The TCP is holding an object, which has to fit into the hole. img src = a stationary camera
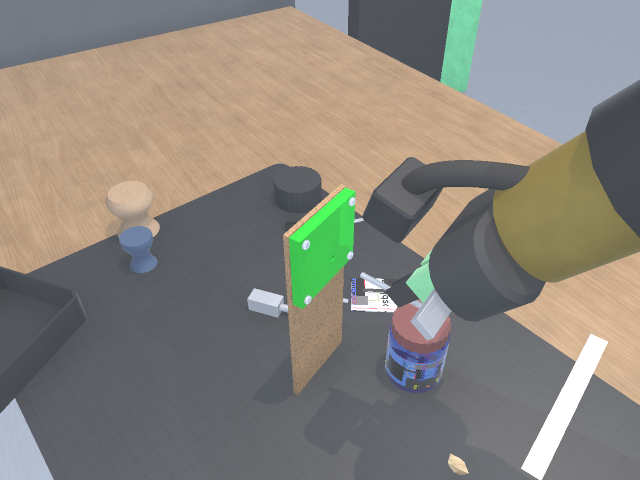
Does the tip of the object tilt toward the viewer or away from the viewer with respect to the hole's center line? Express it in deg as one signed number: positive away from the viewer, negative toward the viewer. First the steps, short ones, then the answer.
If it were straight, the object would be seen about 70° from end-on
It's seen about 72° from end-on
Its rear end leans 72 - 70 = 2° away from the viewer, so its tip points toward the viewer
Final answer: -2
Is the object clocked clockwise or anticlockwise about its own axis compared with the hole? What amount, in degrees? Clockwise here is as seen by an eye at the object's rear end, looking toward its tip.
Hard to tell from this view: somewhere between 18° clockwise and 60° anticlockwise. A closer look or another angle would help.
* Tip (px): [361, 274]
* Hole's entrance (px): [332, 258]
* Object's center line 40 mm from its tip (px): [410, 300]
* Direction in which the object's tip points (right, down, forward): [-0.82, -0.42, 0.40]
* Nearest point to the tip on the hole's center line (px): [363, 272]
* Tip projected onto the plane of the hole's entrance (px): [330, 260]
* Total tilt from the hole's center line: 4°
